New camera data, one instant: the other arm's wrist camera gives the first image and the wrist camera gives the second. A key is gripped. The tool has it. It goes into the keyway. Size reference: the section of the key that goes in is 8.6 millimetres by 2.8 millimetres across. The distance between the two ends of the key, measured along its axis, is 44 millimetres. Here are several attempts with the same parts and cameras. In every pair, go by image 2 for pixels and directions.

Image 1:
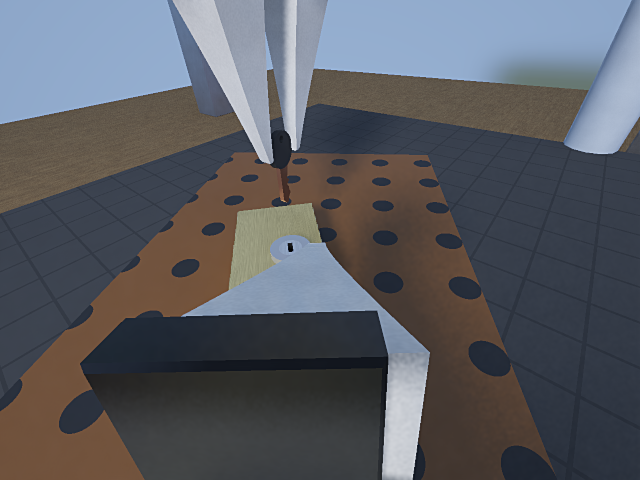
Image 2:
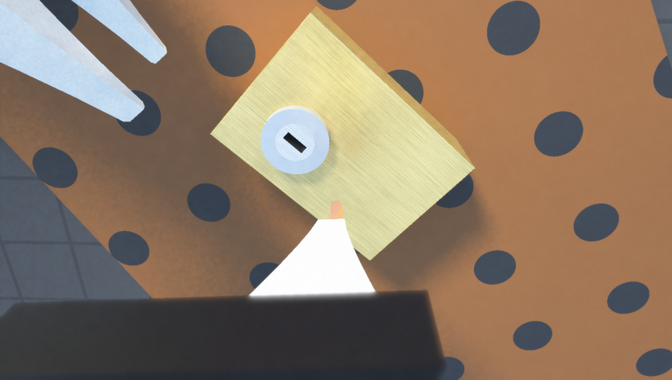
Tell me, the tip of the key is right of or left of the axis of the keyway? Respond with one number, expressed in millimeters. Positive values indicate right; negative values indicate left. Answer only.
19.1

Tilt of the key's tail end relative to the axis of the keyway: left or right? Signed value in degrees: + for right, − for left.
0

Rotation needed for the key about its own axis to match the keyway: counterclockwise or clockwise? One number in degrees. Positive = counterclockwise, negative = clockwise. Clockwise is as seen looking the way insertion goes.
34

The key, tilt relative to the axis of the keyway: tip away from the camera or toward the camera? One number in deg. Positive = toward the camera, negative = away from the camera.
0

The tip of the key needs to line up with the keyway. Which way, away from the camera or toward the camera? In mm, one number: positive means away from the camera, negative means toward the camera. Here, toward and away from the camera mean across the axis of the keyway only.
-13.7

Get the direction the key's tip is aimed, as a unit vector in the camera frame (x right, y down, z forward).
[0.04, -0.42, 0.91]

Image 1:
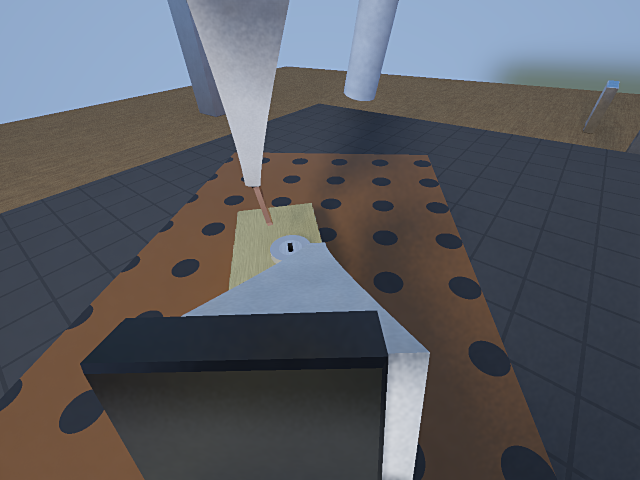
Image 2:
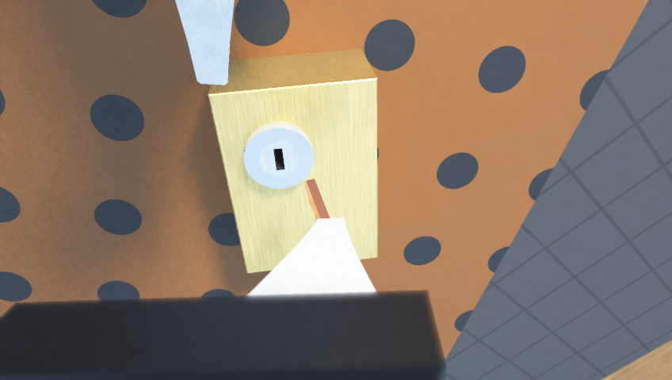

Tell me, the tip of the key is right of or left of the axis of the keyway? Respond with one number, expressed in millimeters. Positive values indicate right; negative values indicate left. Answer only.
9.4

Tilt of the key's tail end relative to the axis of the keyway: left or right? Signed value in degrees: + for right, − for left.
10

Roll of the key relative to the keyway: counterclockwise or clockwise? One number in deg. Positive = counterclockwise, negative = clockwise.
0

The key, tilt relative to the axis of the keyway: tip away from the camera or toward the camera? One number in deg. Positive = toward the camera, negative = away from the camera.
11

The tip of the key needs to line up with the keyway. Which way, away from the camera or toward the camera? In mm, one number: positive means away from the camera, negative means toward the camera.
1.4

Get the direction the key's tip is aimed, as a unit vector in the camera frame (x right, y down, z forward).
[-0.29, -0.67, 0.69]

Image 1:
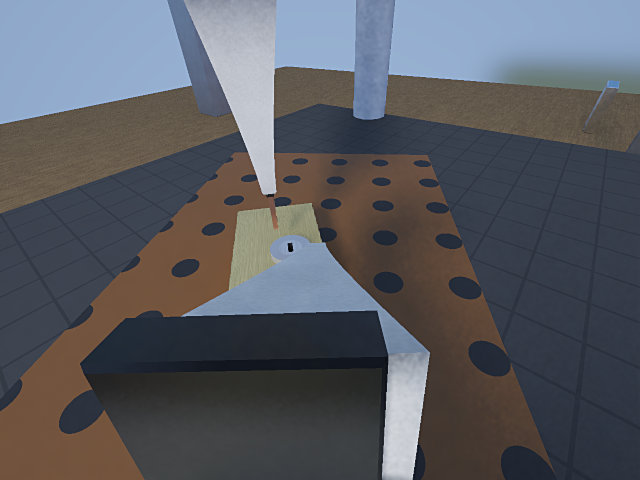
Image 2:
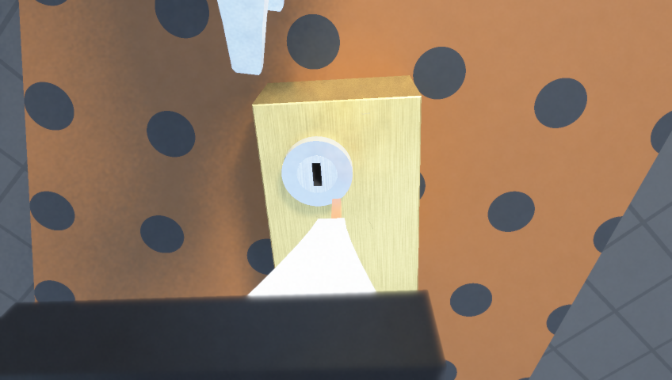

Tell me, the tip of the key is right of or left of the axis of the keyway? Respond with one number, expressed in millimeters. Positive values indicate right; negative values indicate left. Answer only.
8.2

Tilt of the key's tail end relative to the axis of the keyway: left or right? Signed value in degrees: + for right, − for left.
0

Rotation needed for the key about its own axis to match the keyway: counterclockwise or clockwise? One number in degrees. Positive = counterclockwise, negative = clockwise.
0

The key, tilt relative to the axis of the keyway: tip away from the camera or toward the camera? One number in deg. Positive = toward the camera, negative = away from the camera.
1

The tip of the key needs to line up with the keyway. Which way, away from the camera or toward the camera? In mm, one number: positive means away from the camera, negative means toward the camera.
-6.3

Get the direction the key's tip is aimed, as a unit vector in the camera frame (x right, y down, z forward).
[0.02, -0.44, 0.90]
